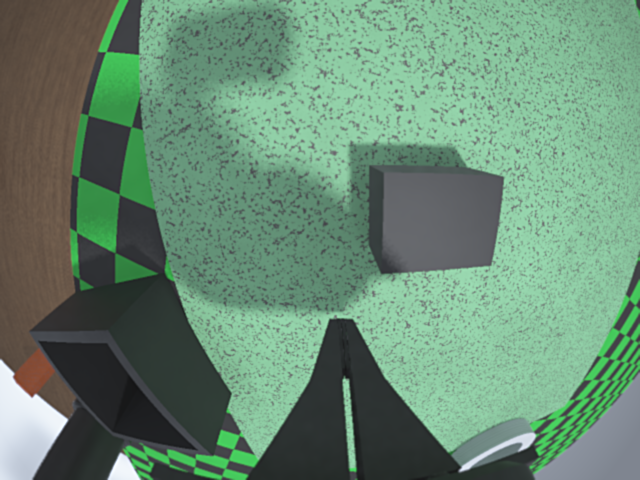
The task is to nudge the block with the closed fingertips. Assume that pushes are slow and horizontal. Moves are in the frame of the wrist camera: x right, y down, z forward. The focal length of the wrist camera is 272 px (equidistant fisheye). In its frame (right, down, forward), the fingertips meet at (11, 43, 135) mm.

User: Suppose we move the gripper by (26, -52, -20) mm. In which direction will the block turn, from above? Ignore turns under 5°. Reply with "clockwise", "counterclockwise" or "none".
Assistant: clockwise
